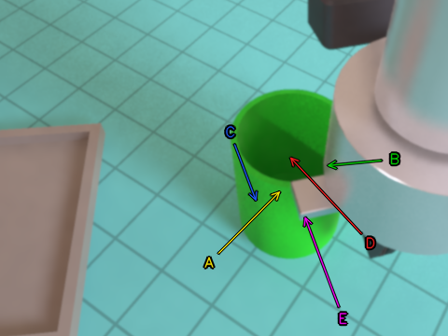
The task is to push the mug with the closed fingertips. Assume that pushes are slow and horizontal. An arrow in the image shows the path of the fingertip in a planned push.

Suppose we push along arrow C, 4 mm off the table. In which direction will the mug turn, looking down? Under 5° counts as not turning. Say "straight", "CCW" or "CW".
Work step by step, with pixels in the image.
The push goes from [234, 144] to [255, 199].
In the image, it goes mostly down.
The center of mass is at [298, 177]. Projected to the push's height, it's at [296, 204].
The push's line passes left of the center of mass.
Pushing down, left of the center of mass, turns it counterclockwise.
Answer: CCW
